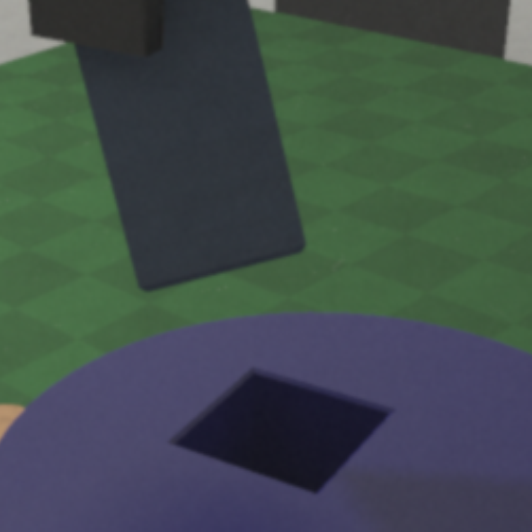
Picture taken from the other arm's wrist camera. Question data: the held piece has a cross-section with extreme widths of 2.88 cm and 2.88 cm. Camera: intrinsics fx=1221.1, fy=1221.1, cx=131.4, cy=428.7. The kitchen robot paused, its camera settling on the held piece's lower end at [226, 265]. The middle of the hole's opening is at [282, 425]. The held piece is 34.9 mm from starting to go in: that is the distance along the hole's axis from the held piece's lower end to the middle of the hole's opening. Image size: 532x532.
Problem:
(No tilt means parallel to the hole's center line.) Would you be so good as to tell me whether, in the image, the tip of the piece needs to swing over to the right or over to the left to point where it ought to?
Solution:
It needs to swing 14° over to the left.

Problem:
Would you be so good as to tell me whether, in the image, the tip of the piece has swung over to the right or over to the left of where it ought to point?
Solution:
It has swung 14° over to the right.

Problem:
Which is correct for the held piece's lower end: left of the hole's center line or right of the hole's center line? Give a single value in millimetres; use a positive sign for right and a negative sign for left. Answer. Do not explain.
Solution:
-10

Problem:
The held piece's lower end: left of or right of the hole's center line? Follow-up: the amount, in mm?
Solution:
Left, 10 mm

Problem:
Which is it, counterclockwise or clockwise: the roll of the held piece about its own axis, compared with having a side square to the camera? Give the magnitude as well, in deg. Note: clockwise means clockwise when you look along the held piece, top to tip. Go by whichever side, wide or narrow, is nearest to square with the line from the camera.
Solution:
Clockwise, 4°

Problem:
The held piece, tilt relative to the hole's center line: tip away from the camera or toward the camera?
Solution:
Toward

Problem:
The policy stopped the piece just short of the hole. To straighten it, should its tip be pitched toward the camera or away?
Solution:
Its tip should be pitched away from the camera.

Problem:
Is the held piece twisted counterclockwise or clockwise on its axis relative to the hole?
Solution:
Counterclockwise

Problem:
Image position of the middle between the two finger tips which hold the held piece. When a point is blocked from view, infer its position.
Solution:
[161, 11]

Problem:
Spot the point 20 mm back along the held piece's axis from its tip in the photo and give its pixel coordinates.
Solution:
[198, 154]

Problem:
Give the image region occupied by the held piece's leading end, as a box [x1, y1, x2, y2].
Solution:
[147, 241, 300, 292]

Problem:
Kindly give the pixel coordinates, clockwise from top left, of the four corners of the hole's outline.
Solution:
[172, 441], [254, 369], [390, 410], [316, 490]

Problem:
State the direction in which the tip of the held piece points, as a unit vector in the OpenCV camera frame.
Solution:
[0.26, 0.95, 0.19]

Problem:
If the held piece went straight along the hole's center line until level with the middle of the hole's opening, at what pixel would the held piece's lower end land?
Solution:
[229, 428]

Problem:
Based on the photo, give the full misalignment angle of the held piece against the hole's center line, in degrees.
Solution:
25°
